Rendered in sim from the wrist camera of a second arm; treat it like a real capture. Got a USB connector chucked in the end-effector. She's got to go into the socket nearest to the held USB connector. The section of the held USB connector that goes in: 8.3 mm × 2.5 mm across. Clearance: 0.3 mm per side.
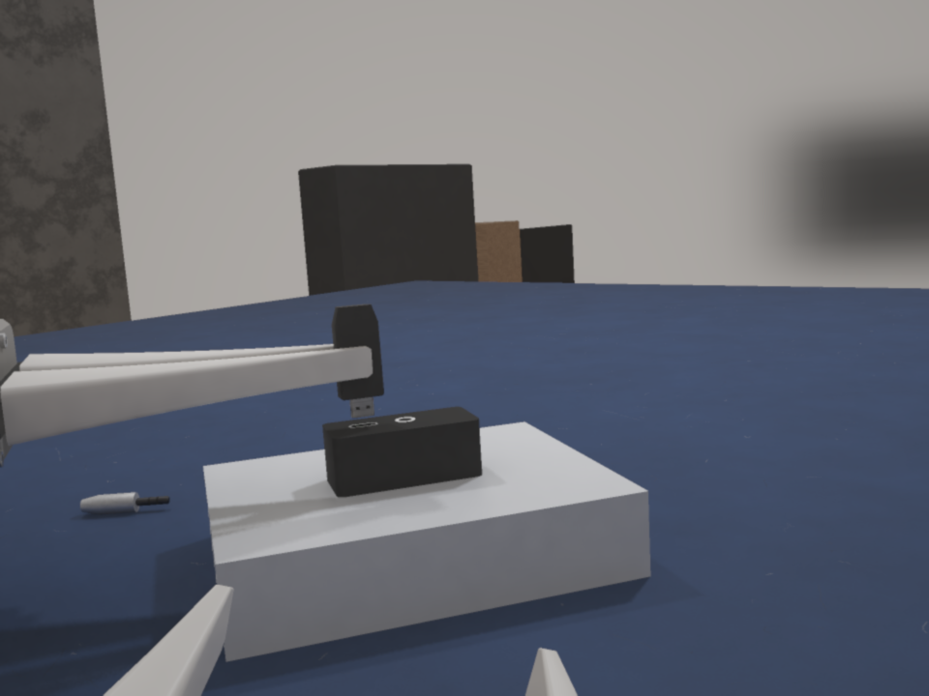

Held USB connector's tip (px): (362, 416)
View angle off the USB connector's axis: 79.4°
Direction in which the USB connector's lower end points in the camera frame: [0.07, 0.99, 0.12]
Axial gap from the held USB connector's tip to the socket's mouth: 3.1 mm
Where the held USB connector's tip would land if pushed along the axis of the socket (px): (363, 425)
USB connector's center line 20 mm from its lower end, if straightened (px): (358, 359)
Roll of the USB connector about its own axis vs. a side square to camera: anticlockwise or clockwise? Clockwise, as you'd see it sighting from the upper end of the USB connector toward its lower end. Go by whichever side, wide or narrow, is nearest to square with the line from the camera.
Anticlockwise
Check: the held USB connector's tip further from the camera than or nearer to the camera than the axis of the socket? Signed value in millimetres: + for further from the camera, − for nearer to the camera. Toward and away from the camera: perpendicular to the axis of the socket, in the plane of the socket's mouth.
0.0
